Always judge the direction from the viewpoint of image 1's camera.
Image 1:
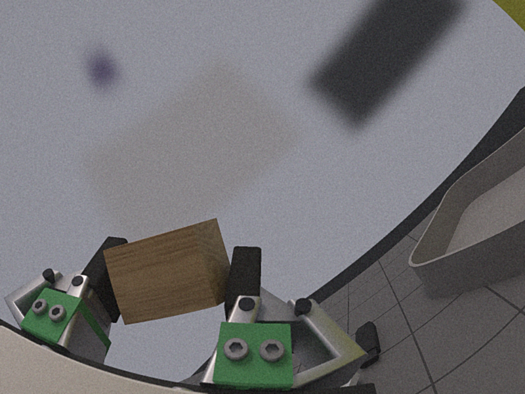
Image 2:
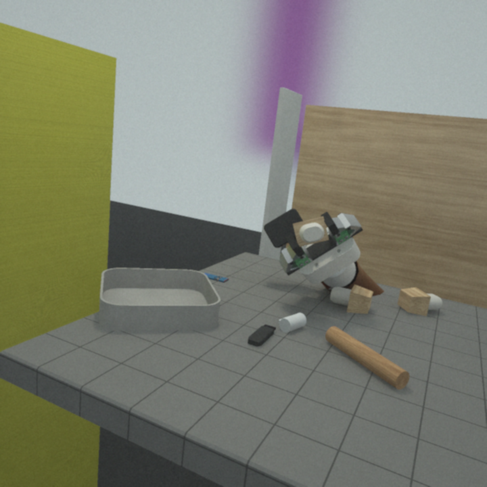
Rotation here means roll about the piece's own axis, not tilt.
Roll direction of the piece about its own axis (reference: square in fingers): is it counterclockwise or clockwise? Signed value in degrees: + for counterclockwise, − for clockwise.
19
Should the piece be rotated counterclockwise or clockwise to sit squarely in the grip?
Clockwise
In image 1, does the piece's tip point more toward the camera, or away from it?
Away
